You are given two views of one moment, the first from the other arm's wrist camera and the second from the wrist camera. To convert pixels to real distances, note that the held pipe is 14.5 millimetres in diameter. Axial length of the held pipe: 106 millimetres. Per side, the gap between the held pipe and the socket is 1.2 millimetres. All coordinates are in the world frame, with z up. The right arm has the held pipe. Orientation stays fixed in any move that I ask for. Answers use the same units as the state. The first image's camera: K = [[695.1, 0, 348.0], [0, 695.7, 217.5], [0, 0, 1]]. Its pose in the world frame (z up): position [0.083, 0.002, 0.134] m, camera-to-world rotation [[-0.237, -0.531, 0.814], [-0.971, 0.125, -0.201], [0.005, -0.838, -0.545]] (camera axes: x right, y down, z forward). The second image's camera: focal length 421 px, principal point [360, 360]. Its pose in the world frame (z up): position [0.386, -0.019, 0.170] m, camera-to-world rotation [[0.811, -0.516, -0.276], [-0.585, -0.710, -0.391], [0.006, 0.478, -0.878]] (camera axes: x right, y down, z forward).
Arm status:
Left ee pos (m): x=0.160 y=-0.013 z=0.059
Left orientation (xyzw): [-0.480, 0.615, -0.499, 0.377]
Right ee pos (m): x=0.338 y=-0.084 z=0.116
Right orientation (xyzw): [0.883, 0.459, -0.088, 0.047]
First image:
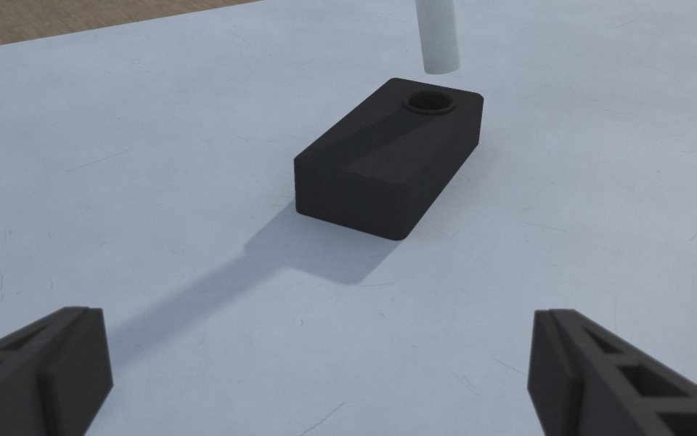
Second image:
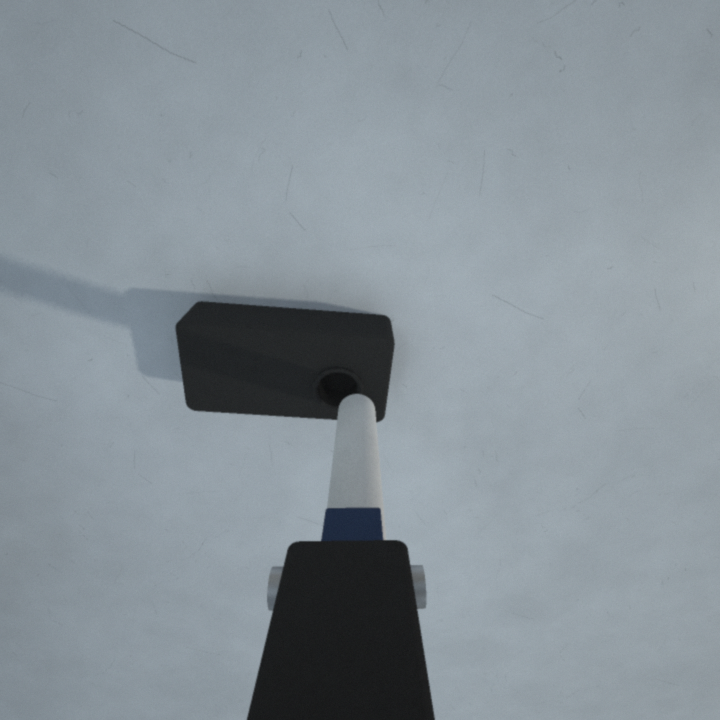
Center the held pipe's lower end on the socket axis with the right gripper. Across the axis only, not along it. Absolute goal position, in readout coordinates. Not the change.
x=0.333 y=-0.077 z=0.116

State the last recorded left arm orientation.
[-0.480, 0.615, -0.499, 0.377]
